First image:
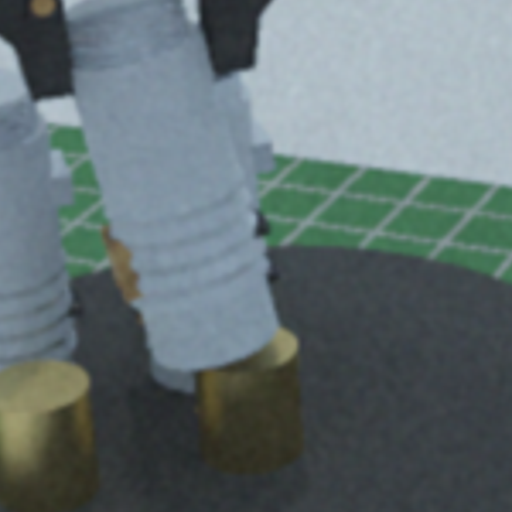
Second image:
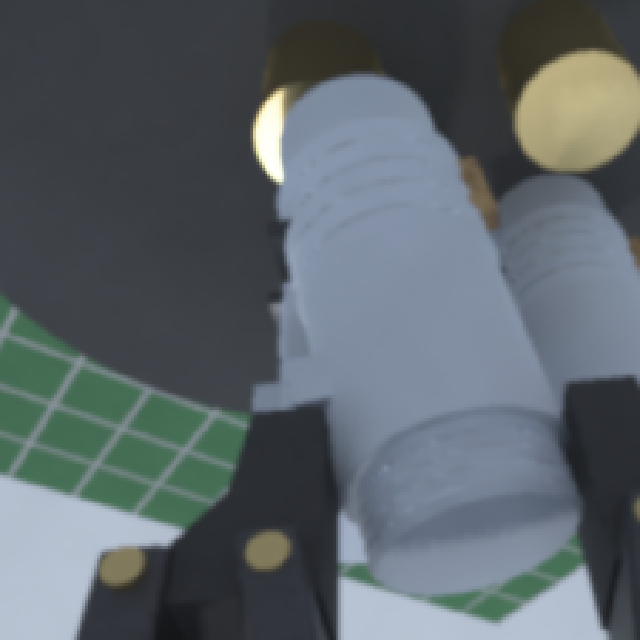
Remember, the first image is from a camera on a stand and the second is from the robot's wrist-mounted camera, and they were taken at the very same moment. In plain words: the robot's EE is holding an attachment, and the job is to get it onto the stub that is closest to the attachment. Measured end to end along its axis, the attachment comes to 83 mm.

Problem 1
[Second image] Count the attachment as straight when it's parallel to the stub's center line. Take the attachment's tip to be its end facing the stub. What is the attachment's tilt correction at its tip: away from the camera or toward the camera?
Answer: The tip needs 6° away from the camera.

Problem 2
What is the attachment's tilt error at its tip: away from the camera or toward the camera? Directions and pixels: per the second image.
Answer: The tip is off by 6° toward the camera.

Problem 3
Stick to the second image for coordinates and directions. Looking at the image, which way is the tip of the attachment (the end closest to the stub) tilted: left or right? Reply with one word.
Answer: left

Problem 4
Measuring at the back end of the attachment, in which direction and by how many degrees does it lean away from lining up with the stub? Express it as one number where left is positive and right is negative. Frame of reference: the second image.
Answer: -10°

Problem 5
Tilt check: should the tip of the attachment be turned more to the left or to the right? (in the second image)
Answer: right

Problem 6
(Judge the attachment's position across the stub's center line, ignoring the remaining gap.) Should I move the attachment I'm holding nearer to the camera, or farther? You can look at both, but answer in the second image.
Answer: I should move it farther.

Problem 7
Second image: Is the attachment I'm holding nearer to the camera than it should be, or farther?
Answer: It's nearer than it should be.

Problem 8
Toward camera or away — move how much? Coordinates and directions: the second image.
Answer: 1.1 mm away from the camera.

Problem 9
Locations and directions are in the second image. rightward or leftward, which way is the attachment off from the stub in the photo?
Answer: rightward
